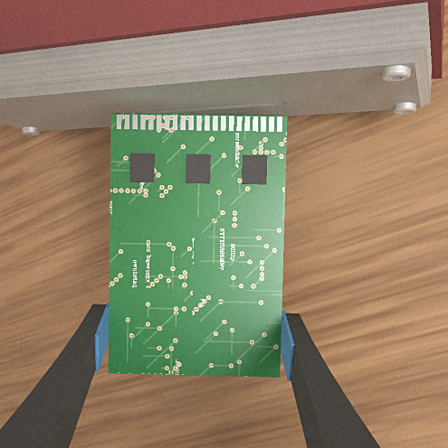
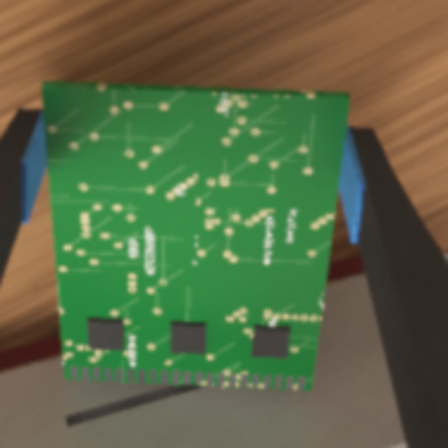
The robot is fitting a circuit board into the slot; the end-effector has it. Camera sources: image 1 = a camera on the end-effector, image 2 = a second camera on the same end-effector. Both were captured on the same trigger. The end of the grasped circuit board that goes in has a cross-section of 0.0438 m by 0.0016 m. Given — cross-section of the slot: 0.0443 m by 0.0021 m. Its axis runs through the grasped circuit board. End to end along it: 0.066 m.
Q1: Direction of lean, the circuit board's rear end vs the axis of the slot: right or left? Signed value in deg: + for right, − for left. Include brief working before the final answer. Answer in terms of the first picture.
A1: Tip at [198, 114]
50 mm back along its center line: [195, 312]
If it were straight, that would be at [191, 314]
The difference has a component of 3.2 px right
At about 3.96 px/mm, that's 3.2 / 3.96 = 0.8 mm
Its rear end leans asin(0.8 / 50) = 1° that way, so its tip points left
Final answer: 1
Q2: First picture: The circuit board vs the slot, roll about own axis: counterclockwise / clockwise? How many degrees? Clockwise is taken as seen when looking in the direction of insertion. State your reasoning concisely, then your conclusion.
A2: Across its tip, its midline runs from [112, 113] to [285, 115]
Matched to the slot, that would run from [122, 119] to [283, 109]
So it's rolled about 22° clockwise
Final answer: 22 deg clockwise
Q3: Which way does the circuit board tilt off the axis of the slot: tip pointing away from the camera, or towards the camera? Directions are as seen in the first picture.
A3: Towards
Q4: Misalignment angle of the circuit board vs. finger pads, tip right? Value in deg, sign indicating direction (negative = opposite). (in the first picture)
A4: -1
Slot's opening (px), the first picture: [199, 108]
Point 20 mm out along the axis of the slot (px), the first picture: [196, 188]
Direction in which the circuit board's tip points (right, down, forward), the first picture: [0.02, -1.00, -0.06]
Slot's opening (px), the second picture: [186, 386]
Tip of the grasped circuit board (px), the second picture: [187, 381]
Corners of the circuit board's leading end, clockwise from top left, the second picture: [67, 372], [309, 383], [309, 391], [66, 380]
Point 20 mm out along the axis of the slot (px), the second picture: [190, 317]
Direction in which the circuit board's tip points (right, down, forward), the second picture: [-0.01, 0.82, 0.57]
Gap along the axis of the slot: 1.5 mm
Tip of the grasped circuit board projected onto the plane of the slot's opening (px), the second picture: [187, 386]
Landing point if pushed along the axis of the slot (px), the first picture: [199, 108]
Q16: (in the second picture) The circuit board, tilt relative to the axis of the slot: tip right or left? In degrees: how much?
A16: 1 deg right
